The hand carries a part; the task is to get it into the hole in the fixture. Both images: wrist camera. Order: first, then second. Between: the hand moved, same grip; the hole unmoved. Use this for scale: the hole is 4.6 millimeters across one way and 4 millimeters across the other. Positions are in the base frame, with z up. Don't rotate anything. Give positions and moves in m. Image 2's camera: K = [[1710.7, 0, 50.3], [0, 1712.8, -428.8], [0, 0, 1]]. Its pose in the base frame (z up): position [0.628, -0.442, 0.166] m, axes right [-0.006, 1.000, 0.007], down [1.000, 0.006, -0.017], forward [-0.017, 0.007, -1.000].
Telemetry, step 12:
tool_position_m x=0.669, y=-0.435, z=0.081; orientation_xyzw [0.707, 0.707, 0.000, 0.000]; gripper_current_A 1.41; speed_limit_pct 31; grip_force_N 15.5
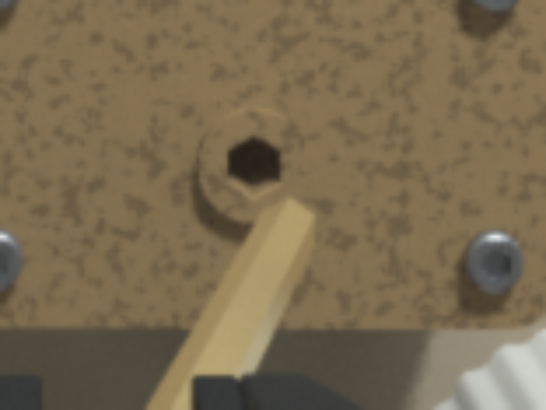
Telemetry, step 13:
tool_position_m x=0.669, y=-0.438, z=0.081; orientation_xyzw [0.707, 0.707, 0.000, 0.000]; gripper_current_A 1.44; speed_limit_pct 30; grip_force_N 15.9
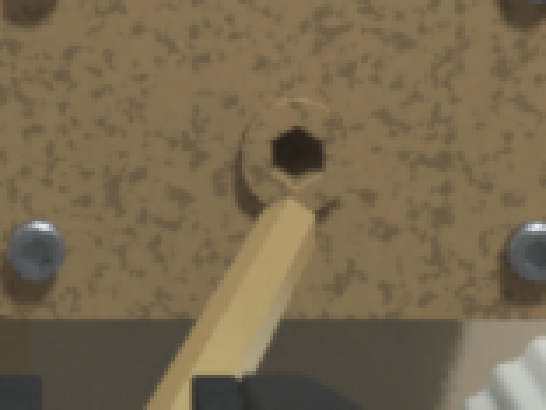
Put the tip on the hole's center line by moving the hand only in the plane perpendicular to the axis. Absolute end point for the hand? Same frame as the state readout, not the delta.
x=0.669, y=-0.435, z=0.081

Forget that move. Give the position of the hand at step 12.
x=0.669, y=-0.435, z=0.081

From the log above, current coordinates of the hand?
x=0.669, y=-0.438, z=0.081

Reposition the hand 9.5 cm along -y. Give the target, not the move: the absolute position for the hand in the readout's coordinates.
x=0.669, y=-0.533, z=0.081
